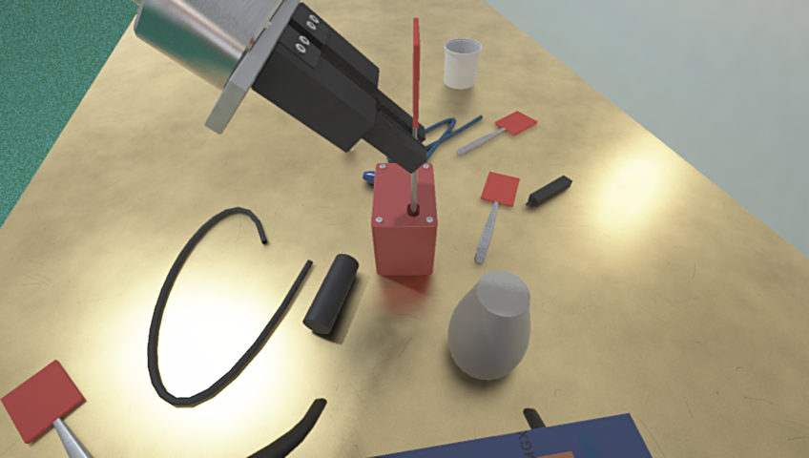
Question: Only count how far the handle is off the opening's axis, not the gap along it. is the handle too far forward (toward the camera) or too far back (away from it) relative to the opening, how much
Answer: too far forward, 2.0 mm
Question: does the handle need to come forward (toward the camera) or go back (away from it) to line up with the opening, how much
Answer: back, 2.0 mm
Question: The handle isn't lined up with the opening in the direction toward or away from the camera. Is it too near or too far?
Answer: Too near
